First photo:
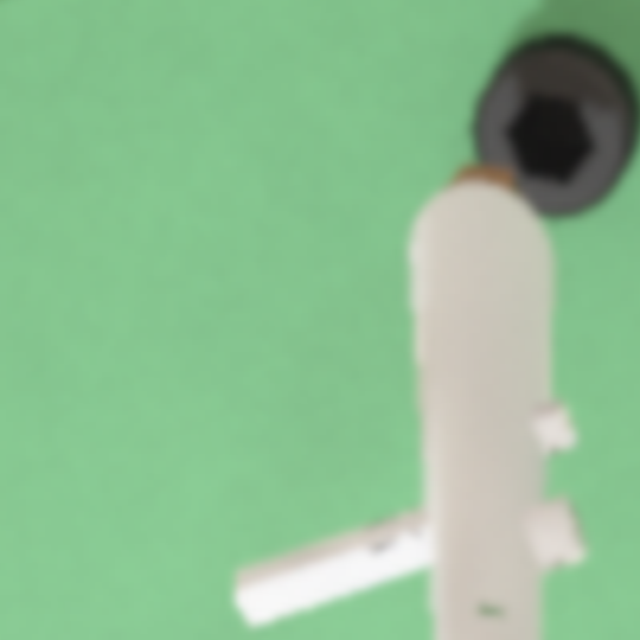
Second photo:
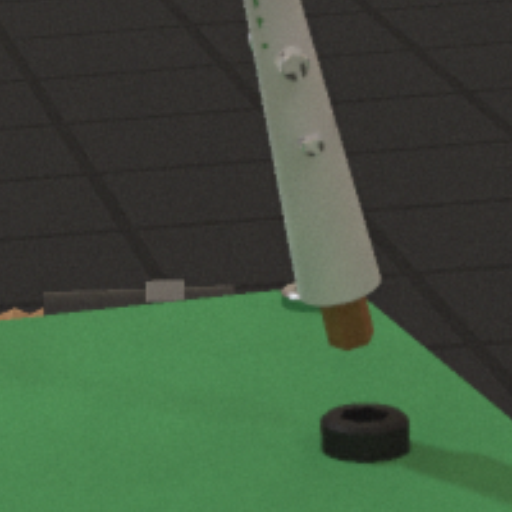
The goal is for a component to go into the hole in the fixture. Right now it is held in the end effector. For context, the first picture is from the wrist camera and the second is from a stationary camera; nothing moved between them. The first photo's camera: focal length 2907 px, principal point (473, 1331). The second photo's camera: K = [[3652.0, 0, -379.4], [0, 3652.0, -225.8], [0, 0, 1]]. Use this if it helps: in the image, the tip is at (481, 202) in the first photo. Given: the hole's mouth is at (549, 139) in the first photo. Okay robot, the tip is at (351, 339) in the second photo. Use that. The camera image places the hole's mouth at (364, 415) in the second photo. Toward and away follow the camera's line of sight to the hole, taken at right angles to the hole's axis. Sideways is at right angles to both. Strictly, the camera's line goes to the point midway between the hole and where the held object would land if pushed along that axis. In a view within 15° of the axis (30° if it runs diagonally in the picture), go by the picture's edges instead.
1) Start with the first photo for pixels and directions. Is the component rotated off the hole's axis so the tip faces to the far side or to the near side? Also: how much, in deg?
Near side, 1°
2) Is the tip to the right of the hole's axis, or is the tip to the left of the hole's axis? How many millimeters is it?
Left, 1.0 mm
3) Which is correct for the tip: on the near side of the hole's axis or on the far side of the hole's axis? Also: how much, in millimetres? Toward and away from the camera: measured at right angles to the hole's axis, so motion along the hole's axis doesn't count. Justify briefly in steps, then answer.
The first photo: tip at (481, 202), hole at (549, 139)
The second photo: tip at (351, 339), hole at (364, 415)
Let g be the gap along the axis, d the offset away from the first photo's camera, and s the offset to the right in the first photo
s ≈ -1.0 mm
In the first photo it looks 3.4 mm out along the axis: 0.35 g + 0.94 d + 0.01 s = 3.4
In the second photo it looks 5.7 mm out along the axis: 0.95 g + 0.19 d - 0.25 s = 5.7
Solving: g = 5.4 mm, d = 1.6 mm
=> Far side, 1.6 mm
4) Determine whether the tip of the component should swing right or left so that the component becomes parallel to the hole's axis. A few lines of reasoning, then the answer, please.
Tip at (481, 202)
20 mm back along its center line: (485, 480)
If it were straight, that would be at (360, 400)
The difference has a component of 149.0 px right
At about 29.19 px/mm, that's 149.0 / 29.19 = 5.1 mm
Its back end leans asin(5.1 / 20) = 15° that way, so its tip points left
=> Right
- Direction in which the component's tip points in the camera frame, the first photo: [-0.01, -0.75, 0.67]
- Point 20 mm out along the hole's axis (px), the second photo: (352, 161)
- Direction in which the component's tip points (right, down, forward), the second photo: [0.27, 0.92, 0.29]
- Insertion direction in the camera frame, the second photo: [0.07, 0.99, 0.14]
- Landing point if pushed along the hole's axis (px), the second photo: (355, 407)
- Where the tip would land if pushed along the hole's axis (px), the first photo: (509, 157)
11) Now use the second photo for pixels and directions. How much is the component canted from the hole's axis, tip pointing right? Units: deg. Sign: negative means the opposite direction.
9
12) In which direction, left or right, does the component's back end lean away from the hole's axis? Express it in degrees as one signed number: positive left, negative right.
9
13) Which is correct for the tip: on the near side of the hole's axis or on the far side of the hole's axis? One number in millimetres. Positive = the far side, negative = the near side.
1.8
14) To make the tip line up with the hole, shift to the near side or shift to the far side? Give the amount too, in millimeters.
Near side, 1.8 mm
